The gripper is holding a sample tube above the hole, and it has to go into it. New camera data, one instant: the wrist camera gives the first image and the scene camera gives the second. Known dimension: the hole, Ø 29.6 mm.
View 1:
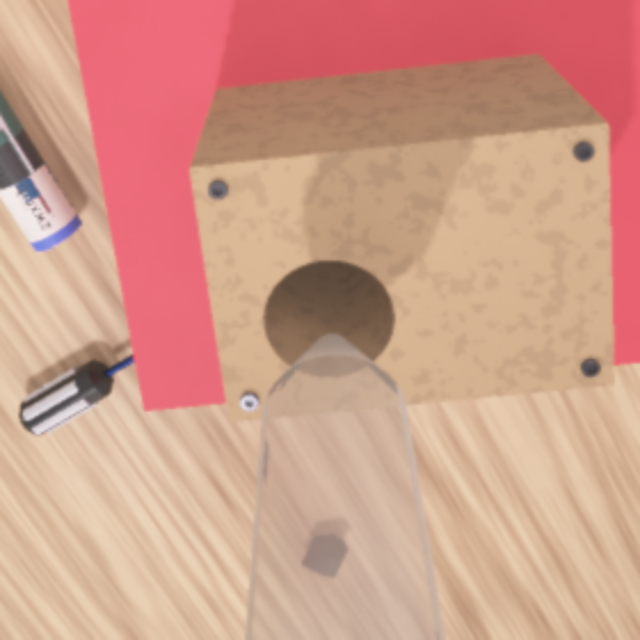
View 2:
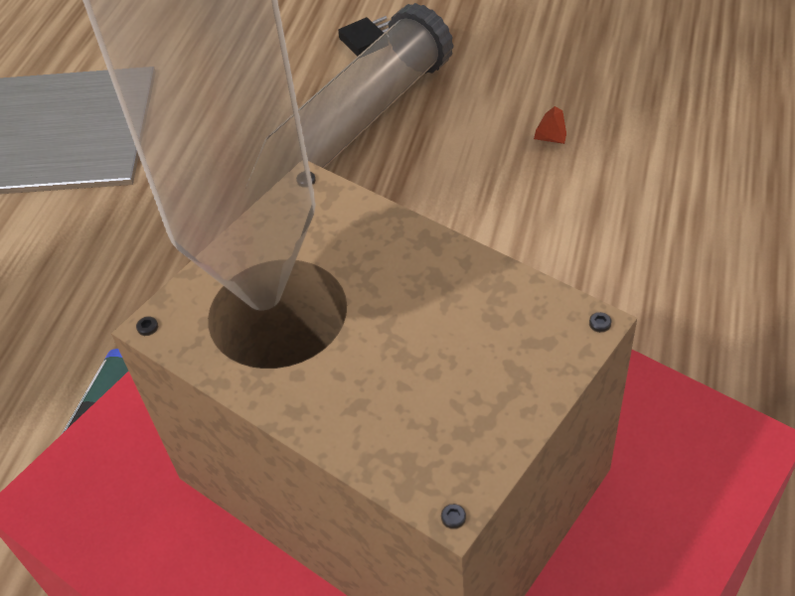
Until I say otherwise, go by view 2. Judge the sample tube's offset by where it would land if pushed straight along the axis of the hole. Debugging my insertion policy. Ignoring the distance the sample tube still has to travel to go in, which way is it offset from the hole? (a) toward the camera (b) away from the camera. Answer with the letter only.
a
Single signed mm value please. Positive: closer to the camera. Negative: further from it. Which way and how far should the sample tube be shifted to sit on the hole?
-1.6
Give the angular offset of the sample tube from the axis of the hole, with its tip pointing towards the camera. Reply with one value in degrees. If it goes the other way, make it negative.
0
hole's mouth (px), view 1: (329, 320)
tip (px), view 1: (331, 347)
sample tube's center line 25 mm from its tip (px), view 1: (334, 418)
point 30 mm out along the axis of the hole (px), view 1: (332, 399)
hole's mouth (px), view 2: (277, 311)
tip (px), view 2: (264, 297)
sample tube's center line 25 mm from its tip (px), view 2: (240, 211)
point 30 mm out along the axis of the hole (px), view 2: (251, 212)
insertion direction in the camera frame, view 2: [0.07, 0.64, 0.77]
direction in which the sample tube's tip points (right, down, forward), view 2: [0.07, 0.64, 0.77]
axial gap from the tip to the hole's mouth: 7.5 mm
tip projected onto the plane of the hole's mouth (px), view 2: (270, 319)
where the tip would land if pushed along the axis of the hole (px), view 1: (330, 329)
